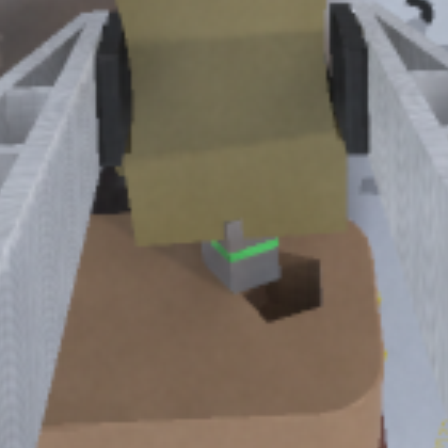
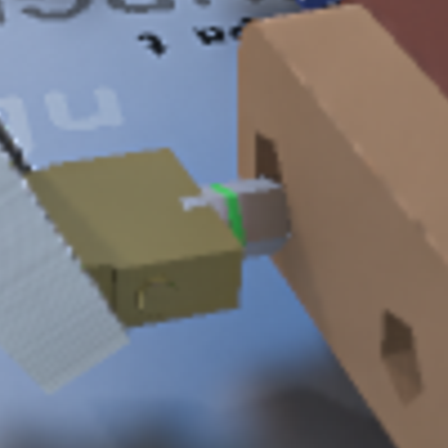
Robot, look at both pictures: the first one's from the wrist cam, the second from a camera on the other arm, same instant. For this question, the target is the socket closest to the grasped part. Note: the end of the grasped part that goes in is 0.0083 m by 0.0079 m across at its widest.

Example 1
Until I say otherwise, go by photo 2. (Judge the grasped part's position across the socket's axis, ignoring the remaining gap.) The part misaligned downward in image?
Yes
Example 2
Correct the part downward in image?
No
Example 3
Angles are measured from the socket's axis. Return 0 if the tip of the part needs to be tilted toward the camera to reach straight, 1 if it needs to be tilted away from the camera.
0
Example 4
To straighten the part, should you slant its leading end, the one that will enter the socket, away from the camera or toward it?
toward
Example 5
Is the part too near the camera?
Yes
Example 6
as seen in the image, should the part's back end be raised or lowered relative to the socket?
it should be lowered.
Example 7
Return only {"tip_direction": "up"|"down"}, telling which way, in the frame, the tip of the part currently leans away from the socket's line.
{"tip_direction": "down"}
